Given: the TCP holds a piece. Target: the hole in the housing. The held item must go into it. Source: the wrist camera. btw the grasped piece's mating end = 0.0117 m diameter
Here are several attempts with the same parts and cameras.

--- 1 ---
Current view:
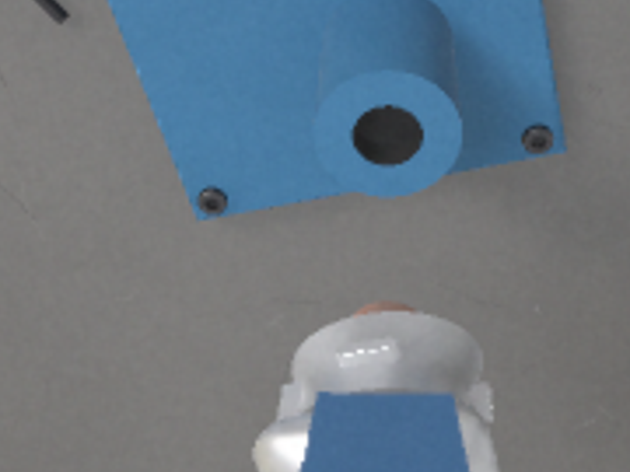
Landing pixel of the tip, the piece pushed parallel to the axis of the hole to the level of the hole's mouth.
(388, 136)
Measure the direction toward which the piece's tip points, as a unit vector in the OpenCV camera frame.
[0.06, -0.58, 0.81]

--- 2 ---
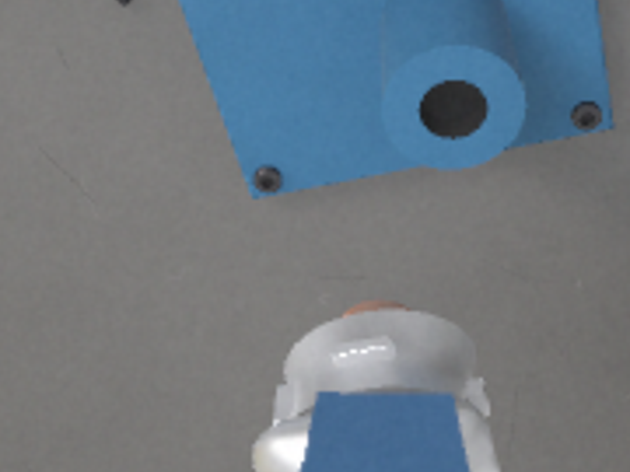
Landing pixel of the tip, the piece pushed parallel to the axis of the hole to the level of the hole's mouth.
(377, 108)
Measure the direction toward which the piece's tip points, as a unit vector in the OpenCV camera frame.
[0.02, -0.59, 0.81]

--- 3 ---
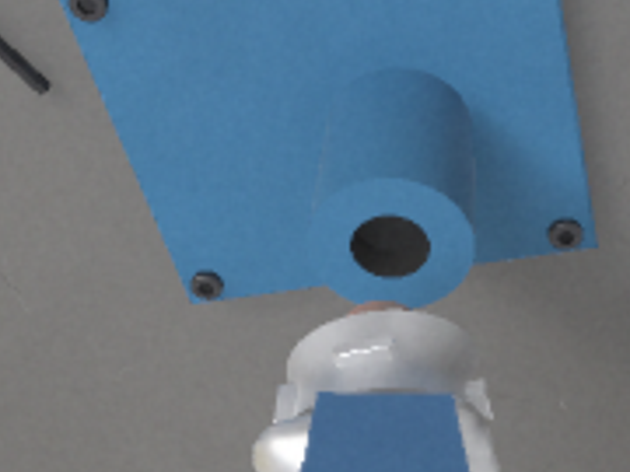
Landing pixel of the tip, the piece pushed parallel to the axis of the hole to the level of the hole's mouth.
(390, 234)
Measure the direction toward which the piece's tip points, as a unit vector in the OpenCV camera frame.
[0.03, -0.59, 0.81]

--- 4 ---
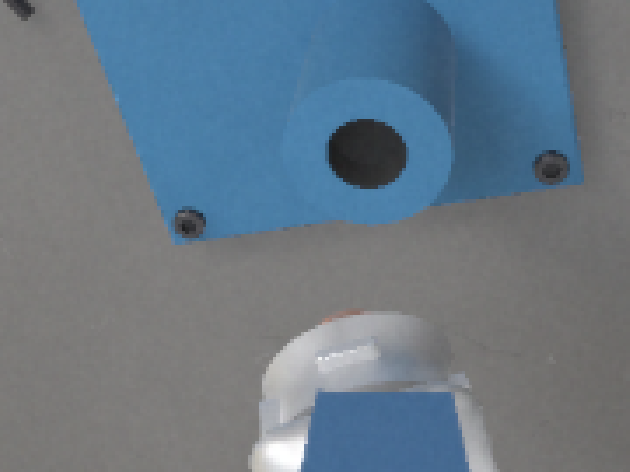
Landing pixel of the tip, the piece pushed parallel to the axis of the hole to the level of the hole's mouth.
(368, 226)
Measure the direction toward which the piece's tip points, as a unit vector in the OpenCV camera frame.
[-0.12, -0.51, 0.85]

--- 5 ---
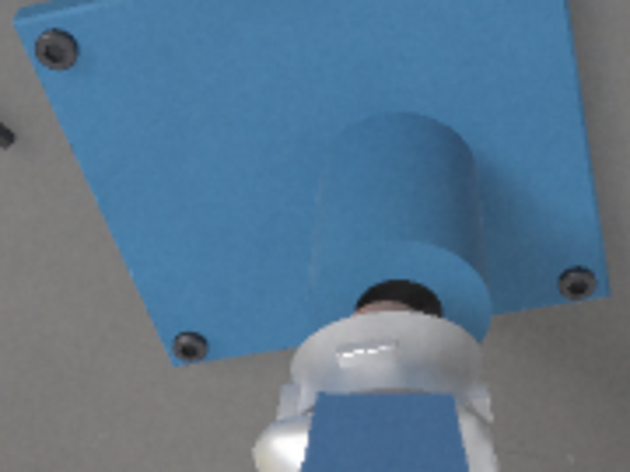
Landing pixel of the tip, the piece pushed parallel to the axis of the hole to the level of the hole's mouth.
(387, 312)
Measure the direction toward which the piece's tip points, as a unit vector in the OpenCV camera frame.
[0.06, -0.58, 0.81]

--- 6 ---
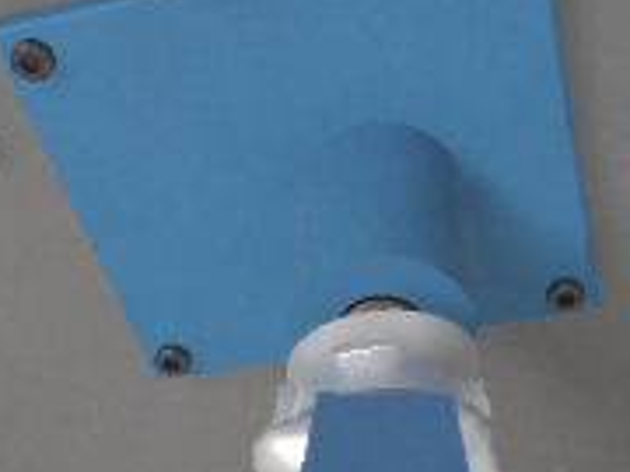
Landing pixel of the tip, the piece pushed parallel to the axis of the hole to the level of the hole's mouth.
(382, 329)
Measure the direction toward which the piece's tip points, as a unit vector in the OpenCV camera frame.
[0.03, -0.59, 0.81]

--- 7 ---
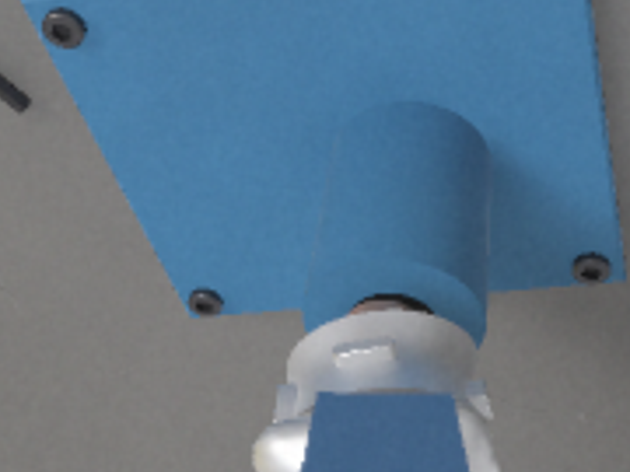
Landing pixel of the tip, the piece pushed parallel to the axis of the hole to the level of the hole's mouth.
(384, 312)
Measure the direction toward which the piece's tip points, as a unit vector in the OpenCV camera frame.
[0.03, -0.59, 0.81]
